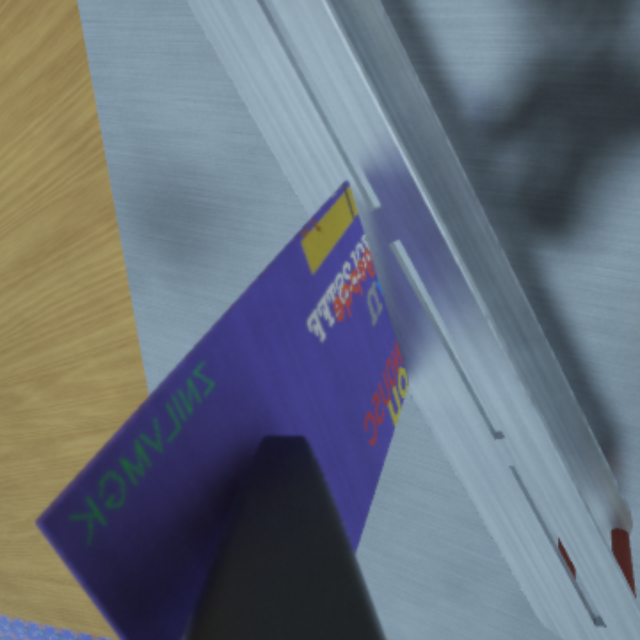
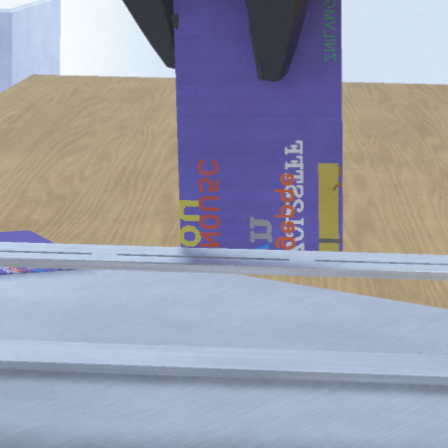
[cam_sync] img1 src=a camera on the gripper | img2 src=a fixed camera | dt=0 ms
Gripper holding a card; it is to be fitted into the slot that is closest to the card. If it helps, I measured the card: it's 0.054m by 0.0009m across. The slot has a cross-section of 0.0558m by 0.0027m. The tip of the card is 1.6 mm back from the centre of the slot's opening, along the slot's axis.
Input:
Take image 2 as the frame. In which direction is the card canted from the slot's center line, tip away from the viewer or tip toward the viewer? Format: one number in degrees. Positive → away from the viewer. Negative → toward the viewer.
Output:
1
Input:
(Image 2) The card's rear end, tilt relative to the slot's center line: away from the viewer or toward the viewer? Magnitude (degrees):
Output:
Toward, 1 degree
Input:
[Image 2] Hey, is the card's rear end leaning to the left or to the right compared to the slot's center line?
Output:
Left
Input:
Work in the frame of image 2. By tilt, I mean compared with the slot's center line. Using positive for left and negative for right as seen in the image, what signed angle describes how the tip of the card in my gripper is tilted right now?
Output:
-3°
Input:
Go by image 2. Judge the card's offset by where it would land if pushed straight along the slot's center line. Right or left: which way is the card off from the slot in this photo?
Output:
It's off to the right.
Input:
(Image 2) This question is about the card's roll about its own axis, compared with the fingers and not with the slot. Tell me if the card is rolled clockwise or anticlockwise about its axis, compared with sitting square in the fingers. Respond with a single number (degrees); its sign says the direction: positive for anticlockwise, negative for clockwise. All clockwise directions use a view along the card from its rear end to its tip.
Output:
19
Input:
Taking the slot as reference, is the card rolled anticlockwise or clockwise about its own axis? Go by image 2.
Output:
Clockwise
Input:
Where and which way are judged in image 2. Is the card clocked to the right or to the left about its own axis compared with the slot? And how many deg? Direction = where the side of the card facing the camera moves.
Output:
Left, 14 degrees
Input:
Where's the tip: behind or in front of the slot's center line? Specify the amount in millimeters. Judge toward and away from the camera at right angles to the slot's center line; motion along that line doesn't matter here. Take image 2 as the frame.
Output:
Behind, 8 mm
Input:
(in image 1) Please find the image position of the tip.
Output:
[379, 290]
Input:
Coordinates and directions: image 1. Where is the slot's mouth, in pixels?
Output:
[449, 344]
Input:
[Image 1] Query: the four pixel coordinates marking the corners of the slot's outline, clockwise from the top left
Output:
[388, 244], [399, 239], [505, 438], [494, 439]
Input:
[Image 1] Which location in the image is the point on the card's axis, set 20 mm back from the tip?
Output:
[355, 338]
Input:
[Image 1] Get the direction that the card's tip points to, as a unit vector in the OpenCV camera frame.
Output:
[0.39, -0.48, 0.78]
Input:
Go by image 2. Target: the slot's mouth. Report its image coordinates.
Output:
[202, 257]
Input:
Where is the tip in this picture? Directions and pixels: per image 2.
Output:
[260, 249]
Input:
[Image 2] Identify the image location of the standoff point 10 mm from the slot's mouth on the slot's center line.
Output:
[203, 226]
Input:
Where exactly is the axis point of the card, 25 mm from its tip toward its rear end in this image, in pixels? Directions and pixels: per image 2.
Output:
[259, 174]
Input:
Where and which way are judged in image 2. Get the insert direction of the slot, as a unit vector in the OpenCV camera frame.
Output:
[-0.01, 0.98, 0.22]
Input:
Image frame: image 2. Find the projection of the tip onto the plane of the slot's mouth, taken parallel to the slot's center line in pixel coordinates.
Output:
[260, 253]
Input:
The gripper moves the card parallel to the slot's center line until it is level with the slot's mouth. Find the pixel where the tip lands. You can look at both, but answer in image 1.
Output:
[381, 287]
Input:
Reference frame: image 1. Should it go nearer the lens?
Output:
No
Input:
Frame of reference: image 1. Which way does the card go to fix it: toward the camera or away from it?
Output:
Away from the camera, 7 mm.
